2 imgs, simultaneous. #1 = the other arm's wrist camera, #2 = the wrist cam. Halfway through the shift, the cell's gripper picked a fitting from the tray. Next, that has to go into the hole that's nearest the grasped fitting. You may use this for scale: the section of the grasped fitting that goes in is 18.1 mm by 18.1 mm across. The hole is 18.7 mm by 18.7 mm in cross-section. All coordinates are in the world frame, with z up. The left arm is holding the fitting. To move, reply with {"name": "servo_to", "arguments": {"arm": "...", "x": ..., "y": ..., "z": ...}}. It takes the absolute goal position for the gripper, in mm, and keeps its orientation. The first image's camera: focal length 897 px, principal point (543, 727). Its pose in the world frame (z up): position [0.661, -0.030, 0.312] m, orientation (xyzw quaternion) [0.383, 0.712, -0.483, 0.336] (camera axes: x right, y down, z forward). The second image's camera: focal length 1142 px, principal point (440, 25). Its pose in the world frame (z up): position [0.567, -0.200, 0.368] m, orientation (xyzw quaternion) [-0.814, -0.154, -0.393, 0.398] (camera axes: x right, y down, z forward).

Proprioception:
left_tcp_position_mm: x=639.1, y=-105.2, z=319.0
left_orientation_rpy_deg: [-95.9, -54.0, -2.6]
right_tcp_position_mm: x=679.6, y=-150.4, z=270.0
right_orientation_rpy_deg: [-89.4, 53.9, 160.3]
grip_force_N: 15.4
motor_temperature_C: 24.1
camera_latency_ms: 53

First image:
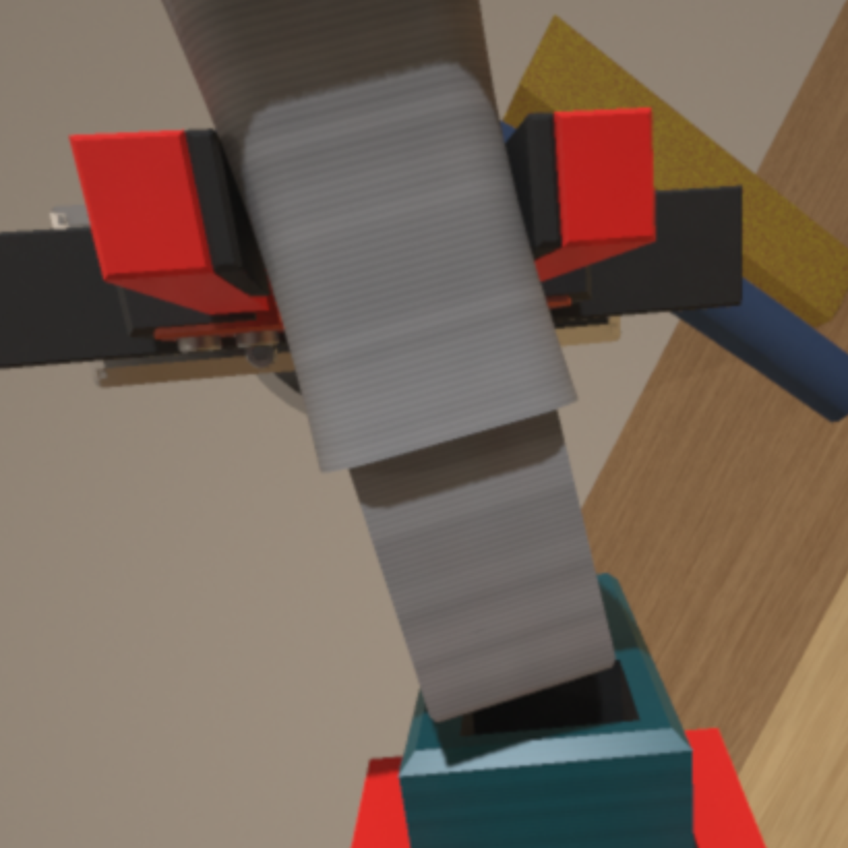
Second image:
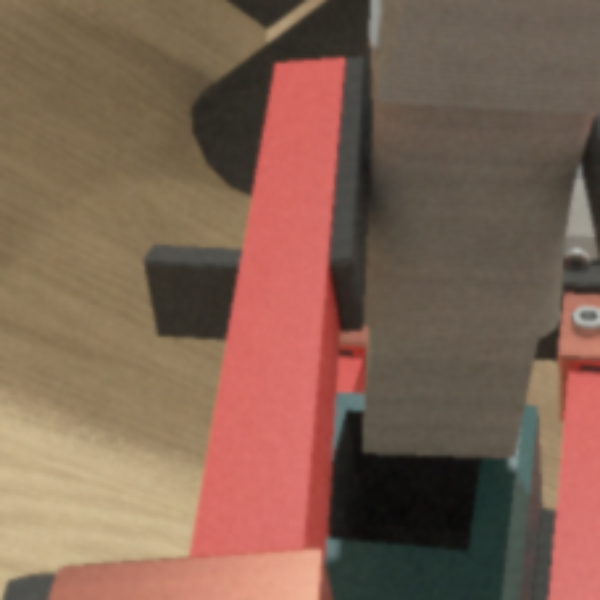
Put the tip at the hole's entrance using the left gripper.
{"name": "servo_to", "arguments": {"arm": "left", "x": 640.4, "y": -112.5, "z": 311.9}}
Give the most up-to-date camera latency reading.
53 ms
